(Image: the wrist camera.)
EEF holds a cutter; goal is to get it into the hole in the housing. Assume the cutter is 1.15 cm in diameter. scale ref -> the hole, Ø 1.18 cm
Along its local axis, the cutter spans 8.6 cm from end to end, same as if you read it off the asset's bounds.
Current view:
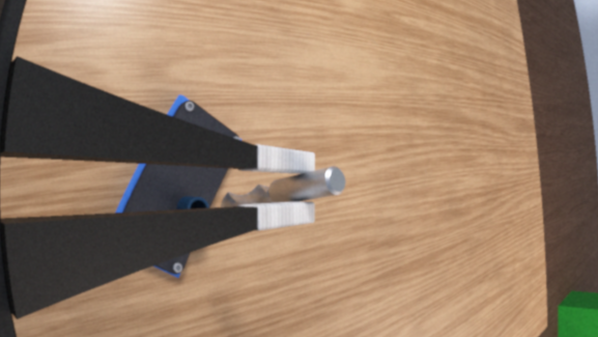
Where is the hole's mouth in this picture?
[198, 209]
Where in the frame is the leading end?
[225, 203]
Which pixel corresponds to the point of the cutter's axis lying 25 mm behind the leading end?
[250, 198]
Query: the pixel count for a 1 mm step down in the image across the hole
1.6
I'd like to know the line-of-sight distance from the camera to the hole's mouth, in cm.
25.6 cm
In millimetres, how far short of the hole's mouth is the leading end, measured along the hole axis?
41 mm
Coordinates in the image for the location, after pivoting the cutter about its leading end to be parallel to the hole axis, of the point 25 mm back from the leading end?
[245, 205]
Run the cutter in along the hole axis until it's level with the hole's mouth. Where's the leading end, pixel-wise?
[200, 201]
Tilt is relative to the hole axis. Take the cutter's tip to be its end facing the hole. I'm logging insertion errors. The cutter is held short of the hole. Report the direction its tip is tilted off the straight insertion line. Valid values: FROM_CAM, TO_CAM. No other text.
TO_CAM
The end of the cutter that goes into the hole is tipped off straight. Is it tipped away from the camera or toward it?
toward
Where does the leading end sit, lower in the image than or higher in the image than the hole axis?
higher
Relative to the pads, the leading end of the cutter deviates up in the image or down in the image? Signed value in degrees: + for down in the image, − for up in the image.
+8
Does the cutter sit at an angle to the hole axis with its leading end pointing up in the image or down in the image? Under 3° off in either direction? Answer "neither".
down
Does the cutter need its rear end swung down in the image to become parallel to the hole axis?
yes
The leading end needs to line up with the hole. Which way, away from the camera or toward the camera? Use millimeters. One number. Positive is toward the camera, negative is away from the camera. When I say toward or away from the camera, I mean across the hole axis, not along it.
+1
